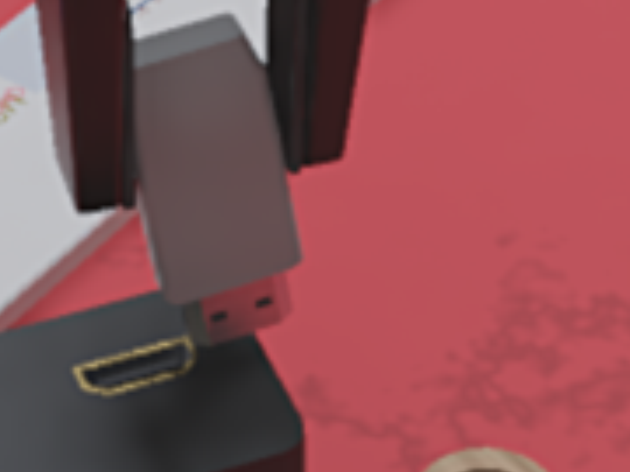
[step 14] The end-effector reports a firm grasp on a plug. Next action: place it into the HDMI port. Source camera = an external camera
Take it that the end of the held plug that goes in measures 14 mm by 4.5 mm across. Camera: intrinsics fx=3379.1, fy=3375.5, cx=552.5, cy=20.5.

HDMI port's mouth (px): [138, 368]
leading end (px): [242, 326]
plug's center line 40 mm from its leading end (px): [186, 71]
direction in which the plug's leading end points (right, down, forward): [0.13, 0.85, 0.52]
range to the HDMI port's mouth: 44.6 cm
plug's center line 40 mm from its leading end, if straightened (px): [236, 92]
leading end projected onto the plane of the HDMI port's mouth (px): [242, 341]

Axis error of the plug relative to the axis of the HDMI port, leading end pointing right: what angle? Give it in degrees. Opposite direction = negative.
9

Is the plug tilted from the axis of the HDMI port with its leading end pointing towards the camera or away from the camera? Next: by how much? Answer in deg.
towards, 8°

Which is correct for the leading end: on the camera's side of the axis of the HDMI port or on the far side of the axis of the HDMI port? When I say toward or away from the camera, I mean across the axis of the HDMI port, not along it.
far side

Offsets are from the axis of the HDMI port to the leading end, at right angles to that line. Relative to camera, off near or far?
Far
